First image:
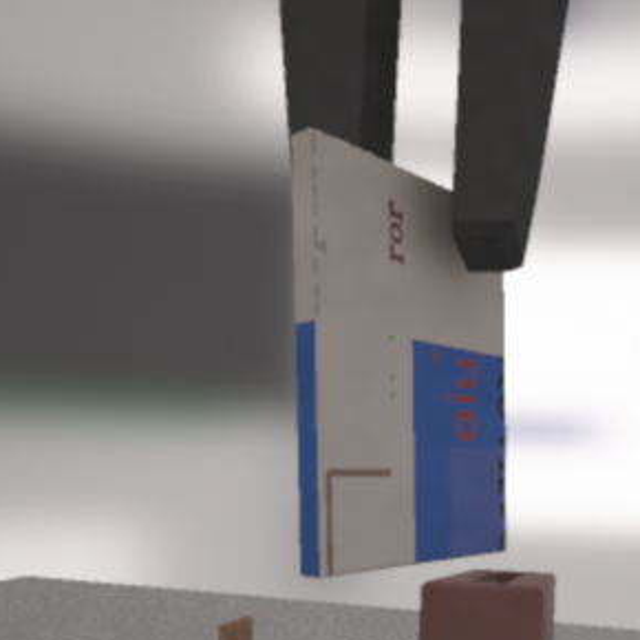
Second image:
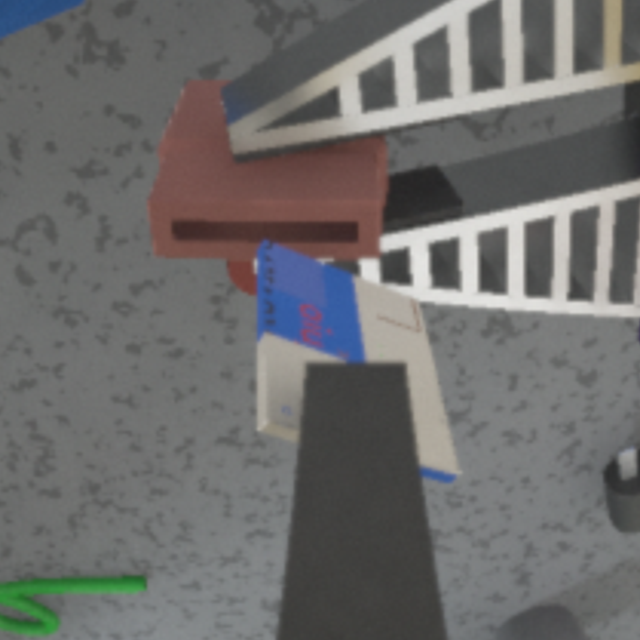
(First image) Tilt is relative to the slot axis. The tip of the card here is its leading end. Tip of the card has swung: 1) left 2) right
2

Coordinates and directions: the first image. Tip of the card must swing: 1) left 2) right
1

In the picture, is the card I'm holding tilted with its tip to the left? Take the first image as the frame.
No

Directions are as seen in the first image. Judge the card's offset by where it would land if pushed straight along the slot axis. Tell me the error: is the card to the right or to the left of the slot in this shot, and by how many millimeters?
To the left, 8 millimeters

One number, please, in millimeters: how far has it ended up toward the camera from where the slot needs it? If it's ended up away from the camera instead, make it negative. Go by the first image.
+9 mm

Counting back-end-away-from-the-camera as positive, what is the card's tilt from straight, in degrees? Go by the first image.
-4.4 degrees

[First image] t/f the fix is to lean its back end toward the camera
false
